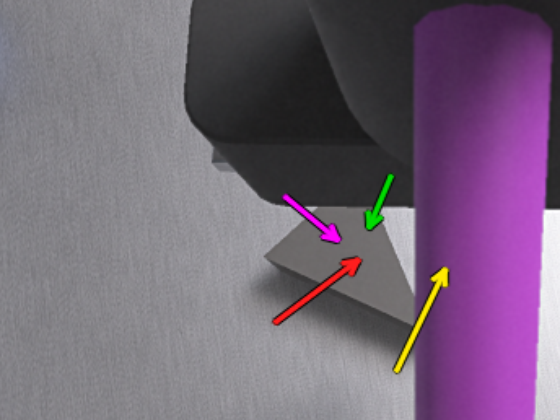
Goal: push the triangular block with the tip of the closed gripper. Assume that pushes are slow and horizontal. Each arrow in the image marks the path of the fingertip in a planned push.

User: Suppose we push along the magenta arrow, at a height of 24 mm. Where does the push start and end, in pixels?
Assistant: From (285, 196) to (337, 239)

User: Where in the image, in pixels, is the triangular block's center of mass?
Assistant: (355, 259)

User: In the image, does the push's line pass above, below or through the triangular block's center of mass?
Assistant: Through it

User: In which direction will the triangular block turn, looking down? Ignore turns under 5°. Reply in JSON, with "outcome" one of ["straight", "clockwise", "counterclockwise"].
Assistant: {"outcome": "straight"}
